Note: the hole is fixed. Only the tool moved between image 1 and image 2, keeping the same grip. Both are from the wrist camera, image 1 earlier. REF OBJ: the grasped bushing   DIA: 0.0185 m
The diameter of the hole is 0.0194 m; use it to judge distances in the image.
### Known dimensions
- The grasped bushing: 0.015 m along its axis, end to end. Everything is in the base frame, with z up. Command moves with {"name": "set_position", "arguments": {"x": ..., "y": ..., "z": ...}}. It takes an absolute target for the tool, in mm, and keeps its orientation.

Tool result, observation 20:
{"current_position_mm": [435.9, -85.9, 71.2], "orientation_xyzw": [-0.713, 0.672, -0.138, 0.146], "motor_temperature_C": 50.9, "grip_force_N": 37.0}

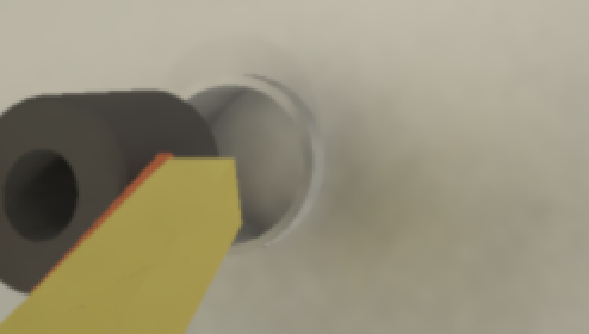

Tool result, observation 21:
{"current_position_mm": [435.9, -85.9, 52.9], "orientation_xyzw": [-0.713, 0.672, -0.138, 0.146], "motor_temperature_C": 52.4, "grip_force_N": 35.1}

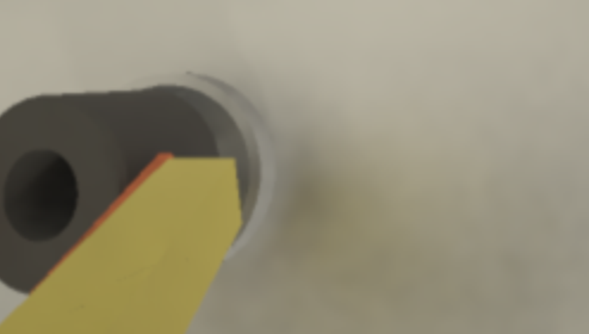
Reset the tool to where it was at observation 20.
{"name": "set_position", "arguments": {"x": 435.9, "y": -85.9, "z": 71.2}}
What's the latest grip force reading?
35.1 N
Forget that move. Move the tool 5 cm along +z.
{"name": "set_position", "arguments": {"x": 435.9, "y": -85.9, "z": 102.9}}
